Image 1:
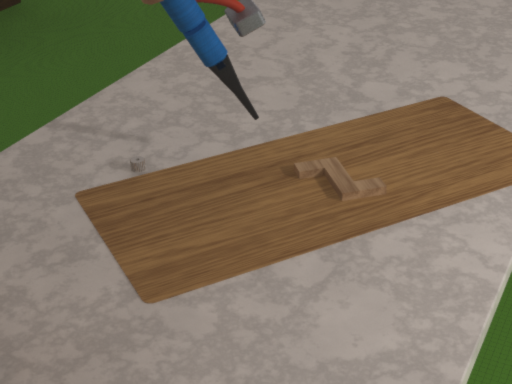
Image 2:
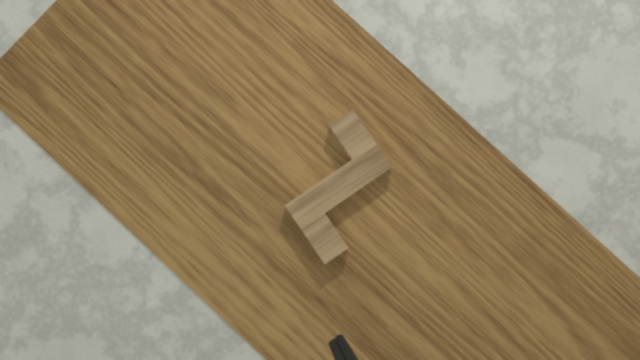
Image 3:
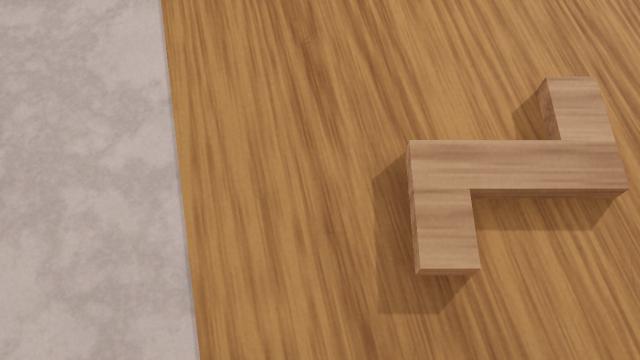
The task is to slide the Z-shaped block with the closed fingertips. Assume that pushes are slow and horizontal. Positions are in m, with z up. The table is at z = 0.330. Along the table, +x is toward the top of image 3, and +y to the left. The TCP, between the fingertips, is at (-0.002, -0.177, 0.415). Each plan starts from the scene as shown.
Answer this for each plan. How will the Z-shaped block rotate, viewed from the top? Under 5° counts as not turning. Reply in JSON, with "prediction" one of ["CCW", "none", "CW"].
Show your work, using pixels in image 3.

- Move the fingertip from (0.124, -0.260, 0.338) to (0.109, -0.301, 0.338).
Center of mass: (511, 169)
Path: (515, 129) to (601, 153)
Looking along the push, its line passes 0.023 m left of the center of mass.
Pushing on the left turns it clockwise.
Answer: {"prediction": "CW"}

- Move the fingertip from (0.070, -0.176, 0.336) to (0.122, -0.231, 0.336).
Center of mass: (511, 169)
Path: (360, 227) to (461, 133)
Looking along the push, its line passes 0.031 m left of the center of mass.
Pushing on the left turns it clockwise.
Answer: {"prediction": "CW"}

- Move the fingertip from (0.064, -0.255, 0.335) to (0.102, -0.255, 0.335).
Center of mass: (511, 169)
Path: (525, 240) to (511, 168)
Looking along the push, its line passes 0.001 m right of the center of mass.
That leaves almost no lever to turn it.
Answer: {"prediction": "none"}

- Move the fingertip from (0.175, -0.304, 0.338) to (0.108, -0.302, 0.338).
Center of mass: (511, 169)
Path: (576, 51) to (604, 155)
Looking along the push, its line passes 0.047 m left of the center of mass.
Pushing on the left turns it clockwise.
Answer: {"prediction": "CW"}

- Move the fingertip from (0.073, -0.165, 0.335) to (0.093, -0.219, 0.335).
Center of mass: (511, 169)
Path: (338, 223) to (444, 185)
Looking along the push, its line passes 0.004 m left of the center of mass.
That leaves almost no lever to turn it.
Answer: {"prediction": "none"}

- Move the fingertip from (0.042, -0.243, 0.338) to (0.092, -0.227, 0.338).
Center of mass: (511, 169)
Path: (510, 283) to (461, 183)
Looking along the push, its line passes 0.028 m left of the center of mass.
Pushing on the left turns it clockwise.
Answer: {"prediction": "CW"}

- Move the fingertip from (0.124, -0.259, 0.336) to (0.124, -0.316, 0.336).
Center of mass: (511, 169)
Path: (513, 130) to (620, 130)
Looking along the push, its line passes 0.023 m left of the center of mass.
Pushing on the left turns it clockwise.
Answer: {"prediction": "CW"}
